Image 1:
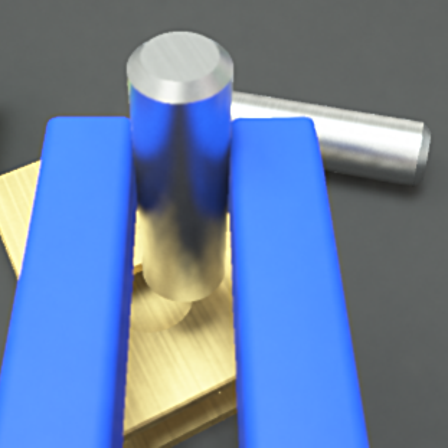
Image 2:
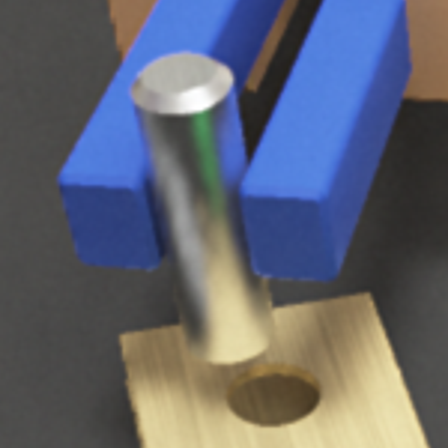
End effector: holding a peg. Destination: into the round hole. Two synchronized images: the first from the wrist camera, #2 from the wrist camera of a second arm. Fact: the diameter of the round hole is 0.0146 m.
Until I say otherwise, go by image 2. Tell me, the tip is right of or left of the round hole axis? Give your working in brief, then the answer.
Tip at (231, 342), round hole at (273, 394)
Gap along the axis ≈ 8.2 mm
Pushed straight in, it lands at (236, 383)
Its miss has a component of 36.2 px left
Scale that way ≈ 6.56 px/mm
Offset = 36.2 / 6.56 = 5.5 mm
Answer: Left

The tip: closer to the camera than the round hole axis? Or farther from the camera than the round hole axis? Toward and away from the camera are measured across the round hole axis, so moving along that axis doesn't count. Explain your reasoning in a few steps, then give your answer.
Image 2: tip at (231, 342), round hole at (273, 394)
Image 1: tip at (184, 272), round hole at (152, 295)
Let g be the gap along the axis, d the offset away from image 2's camera, and s the offset to the right in image 2
s ≈ -5.5 mm
In image 2 it looks 8.3 mm out along the axis: 0.74 g + 0.67 d + 0.01 s = 8.3
In image 1 it looks 2.5 mm out along the axis: 0.56 g - 0.82 d - 0.11 s = 2.5
Solving: g = 8.3 mm, d = 3.3 mm
Answer: Farther

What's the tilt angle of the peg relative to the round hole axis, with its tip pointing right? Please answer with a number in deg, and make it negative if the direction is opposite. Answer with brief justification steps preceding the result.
Tip at (231, 342)
30 mm back along its center line: (199, 177)
If it were straight, that would be at (214, 178)
The difference has a component of 14.5 px left
At about 7.25 px/mm, that's 14.5 / 7.25 = 2.0 mm
Its top leans asin(2.0 / 30) = 4° that way, so its tip points right
Answer: 4
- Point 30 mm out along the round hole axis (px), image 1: (130, 181)
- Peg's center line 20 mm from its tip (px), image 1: (182, 193)
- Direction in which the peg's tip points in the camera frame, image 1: [-0.01, 0.73, 0.68]
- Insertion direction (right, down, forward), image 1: [0.06, 0.73, 0.68]
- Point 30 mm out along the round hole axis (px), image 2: (259, 237)
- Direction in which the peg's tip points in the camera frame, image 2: [0.05, 0.70, 0.71]
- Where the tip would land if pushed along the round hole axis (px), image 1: (188, 300)

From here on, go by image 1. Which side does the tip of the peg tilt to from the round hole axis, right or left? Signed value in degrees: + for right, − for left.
-4

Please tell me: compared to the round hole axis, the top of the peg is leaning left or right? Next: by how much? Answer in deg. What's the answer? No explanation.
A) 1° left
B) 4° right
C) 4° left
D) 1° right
B
